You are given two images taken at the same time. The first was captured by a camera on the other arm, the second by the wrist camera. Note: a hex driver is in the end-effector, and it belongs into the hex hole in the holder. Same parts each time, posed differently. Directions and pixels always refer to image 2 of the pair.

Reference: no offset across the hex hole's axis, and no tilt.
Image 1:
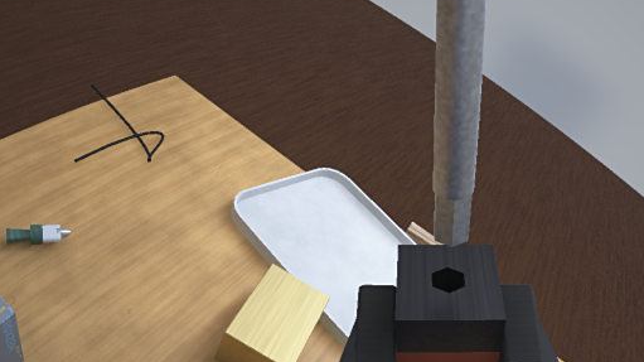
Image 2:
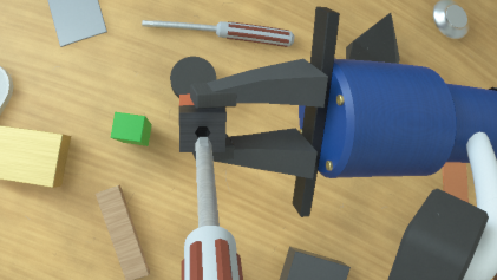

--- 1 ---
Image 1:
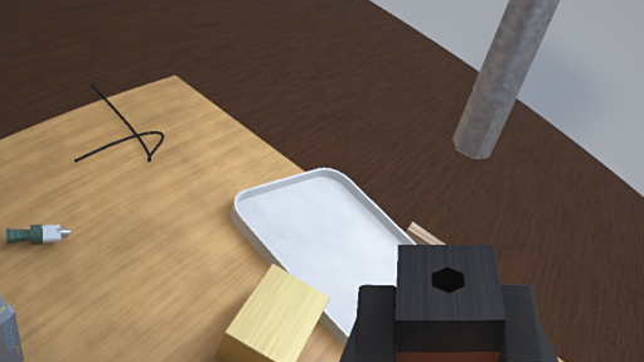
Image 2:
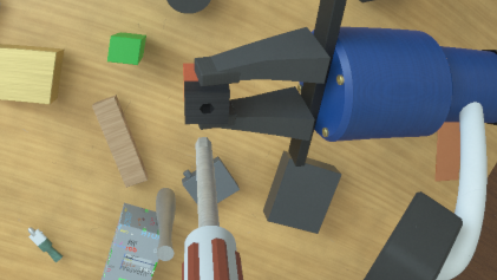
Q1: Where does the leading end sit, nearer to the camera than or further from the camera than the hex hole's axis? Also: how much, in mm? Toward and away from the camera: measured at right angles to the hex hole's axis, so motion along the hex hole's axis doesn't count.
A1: 2.9 mm nearer
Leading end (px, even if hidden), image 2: (203, 142)
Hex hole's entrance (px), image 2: (206, 108)
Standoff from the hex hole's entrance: 25.9 mm

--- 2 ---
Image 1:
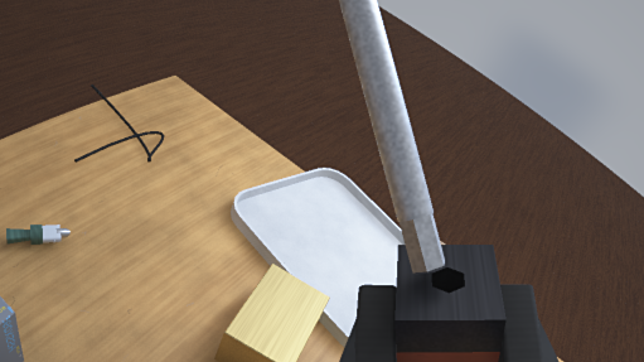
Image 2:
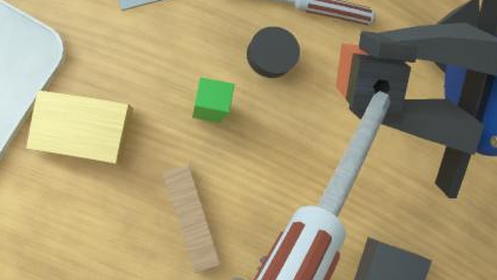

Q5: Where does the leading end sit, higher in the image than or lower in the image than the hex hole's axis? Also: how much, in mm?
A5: 3.5 mm lower
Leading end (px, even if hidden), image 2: (382, 98)
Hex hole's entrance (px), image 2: (381, 87)
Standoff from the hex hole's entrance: 2.6 mm

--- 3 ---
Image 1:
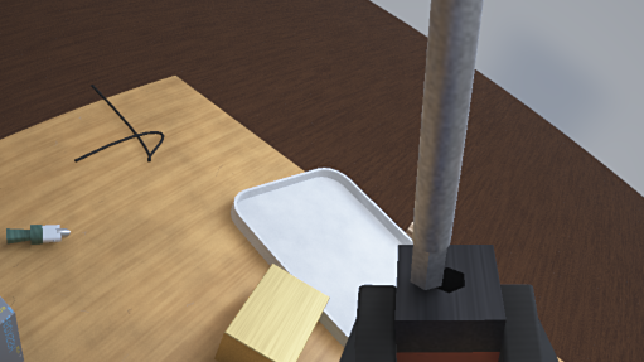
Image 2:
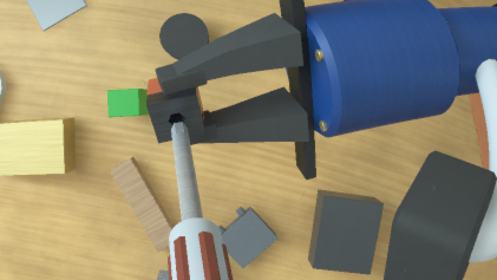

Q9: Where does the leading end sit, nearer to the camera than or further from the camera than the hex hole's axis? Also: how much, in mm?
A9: 4.0 mm further
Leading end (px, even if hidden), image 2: (179, 128)
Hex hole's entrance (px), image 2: (176, 119)
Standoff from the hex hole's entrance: 0.4 mm

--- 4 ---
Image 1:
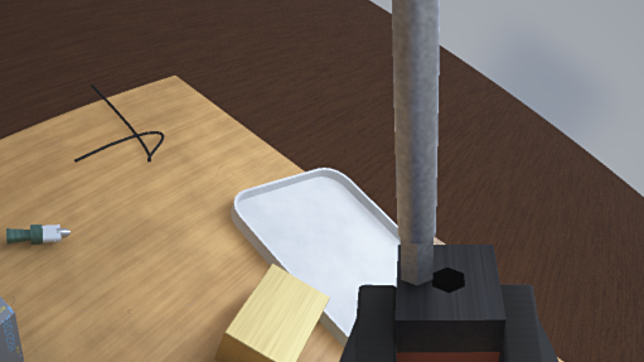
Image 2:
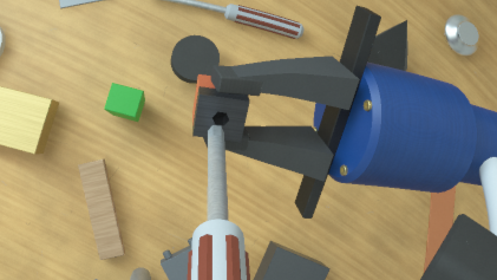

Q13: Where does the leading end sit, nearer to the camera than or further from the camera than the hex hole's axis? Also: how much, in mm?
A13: 5.4 mm further
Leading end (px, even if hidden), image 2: (215, 131)
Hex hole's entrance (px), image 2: (220, 118)
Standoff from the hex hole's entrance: 0.2 mm

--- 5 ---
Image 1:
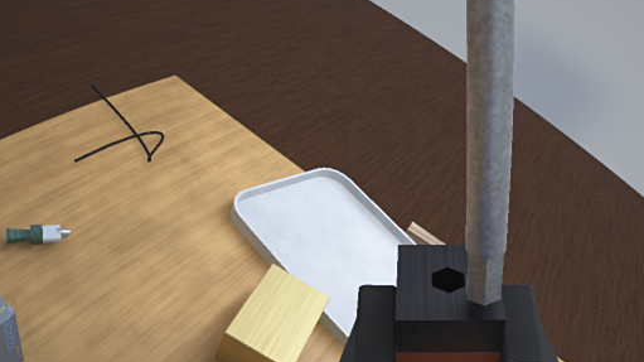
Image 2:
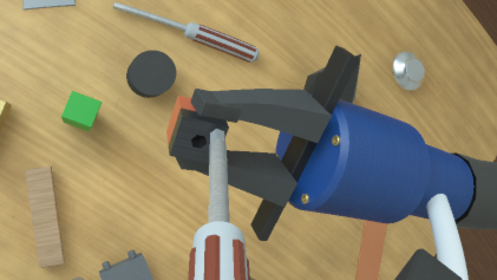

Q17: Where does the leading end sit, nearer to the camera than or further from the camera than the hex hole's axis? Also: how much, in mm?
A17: 1.8 mm nearer
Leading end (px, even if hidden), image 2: (217, 135)
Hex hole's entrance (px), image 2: (198, 141)
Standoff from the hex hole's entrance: 2.0 mm
